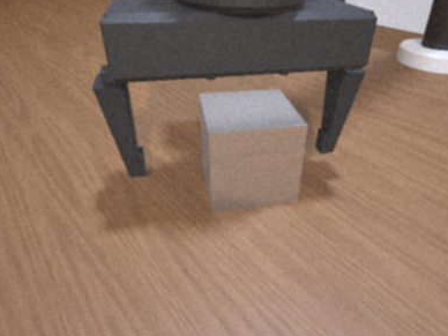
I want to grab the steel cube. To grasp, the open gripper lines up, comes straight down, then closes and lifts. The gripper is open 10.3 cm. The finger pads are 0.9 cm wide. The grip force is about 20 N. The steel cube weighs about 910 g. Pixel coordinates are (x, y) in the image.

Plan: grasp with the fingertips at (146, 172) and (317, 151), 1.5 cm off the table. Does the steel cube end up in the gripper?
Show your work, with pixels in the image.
Way in: clear.
The fingers overlap it by 3.3 cm from their tips.
Width at the pads: 4.8 cm
Once gripped, the pads press on it head-on.
Weight: about 910 g
Center of mass: (247, 147), 0.1 cm horizontally from the middle of where it's gripped
The pads can hold that.
Answer: Yes
